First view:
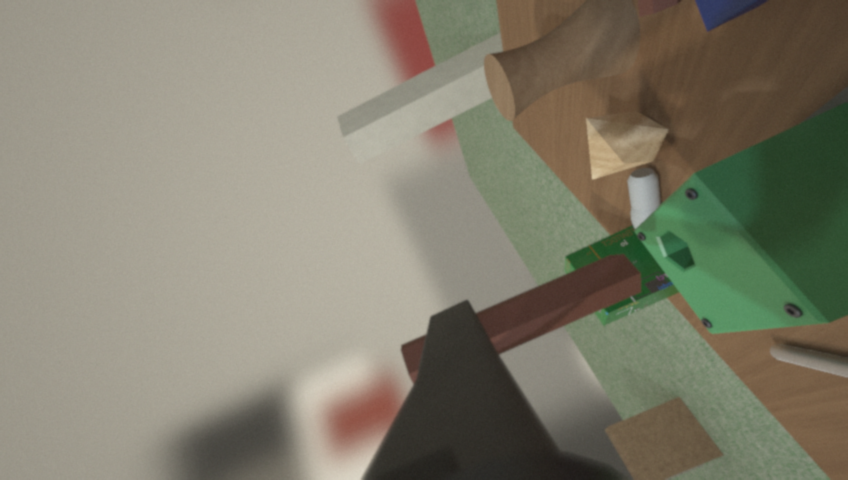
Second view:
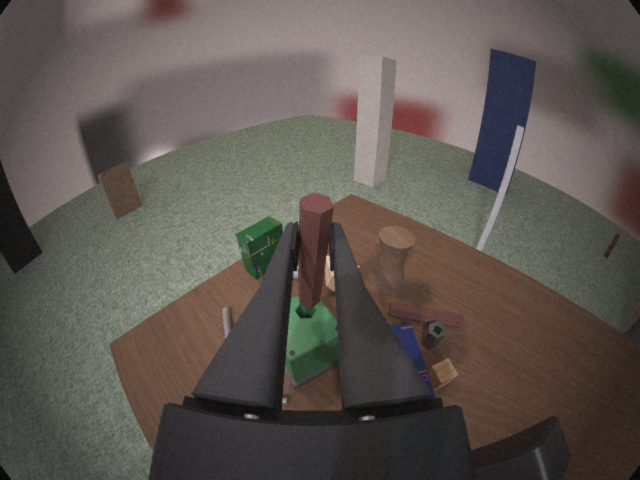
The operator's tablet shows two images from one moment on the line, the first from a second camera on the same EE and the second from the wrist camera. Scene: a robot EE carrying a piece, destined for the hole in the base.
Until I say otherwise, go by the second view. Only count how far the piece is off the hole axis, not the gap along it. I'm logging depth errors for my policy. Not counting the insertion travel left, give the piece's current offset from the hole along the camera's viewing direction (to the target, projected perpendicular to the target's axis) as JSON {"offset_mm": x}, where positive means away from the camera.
{"offset_mm": -7.6}
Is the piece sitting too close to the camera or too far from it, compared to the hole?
Too close
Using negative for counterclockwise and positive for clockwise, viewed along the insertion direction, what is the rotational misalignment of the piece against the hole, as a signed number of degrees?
+18°
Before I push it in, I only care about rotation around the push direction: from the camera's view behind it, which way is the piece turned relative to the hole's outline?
Clockwise
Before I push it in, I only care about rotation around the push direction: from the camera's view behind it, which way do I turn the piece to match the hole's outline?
Counterclockwise
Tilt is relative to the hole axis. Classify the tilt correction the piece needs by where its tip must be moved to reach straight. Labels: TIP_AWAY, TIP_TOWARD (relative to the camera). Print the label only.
TIP_TOWARD
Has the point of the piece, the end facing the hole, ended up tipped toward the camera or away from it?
Away from it
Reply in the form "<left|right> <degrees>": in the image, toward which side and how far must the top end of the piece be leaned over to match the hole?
left 4
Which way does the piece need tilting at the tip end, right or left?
Right
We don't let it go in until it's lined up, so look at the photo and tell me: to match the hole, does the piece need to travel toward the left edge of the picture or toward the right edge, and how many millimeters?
Toward the left edge, 3.4 mm
